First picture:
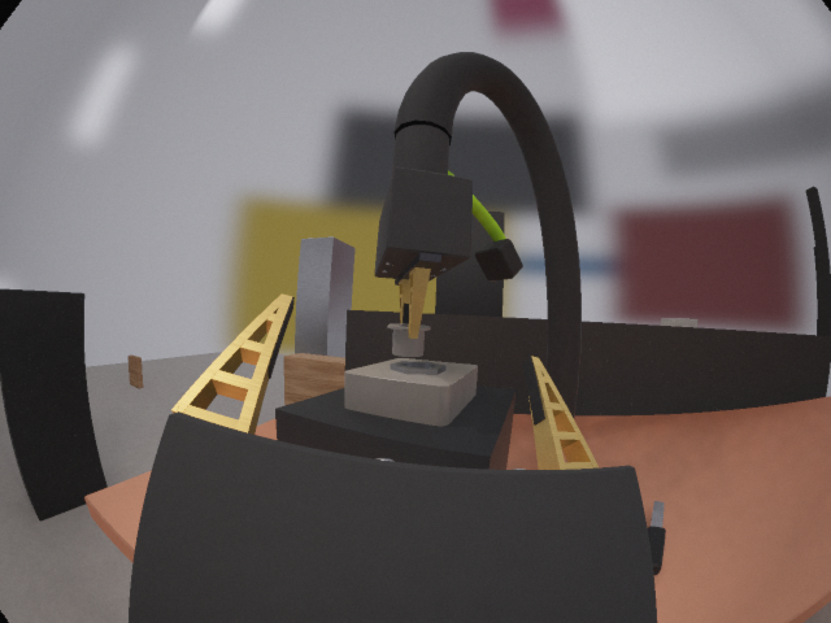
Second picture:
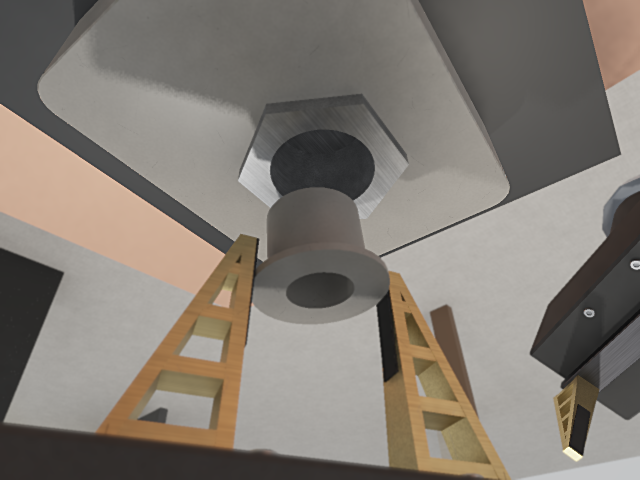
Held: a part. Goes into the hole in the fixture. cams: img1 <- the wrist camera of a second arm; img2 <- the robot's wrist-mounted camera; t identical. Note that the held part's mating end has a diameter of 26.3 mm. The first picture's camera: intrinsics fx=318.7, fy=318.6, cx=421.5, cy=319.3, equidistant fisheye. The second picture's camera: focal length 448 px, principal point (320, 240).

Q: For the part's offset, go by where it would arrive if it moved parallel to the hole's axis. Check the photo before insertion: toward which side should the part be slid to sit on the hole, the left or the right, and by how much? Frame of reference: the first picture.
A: The right, 10 mm
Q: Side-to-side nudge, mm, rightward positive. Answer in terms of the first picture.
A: 10 mm
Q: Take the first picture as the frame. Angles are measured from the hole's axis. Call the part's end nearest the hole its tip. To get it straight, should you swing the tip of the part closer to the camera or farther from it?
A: closer
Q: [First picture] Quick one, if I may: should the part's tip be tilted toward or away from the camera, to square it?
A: Toward
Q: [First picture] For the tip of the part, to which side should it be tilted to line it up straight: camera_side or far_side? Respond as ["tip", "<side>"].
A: ["tip", "camera_side"]
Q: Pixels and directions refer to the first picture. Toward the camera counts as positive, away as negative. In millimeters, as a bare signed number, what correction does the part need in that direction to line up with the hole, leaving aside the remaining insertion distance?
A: -3
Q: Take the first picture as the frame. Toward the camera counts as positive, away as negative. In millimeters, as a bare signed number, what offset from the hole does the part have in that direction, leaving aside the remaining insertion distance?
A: 3
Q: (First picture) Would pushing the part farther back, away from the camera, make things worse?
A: No
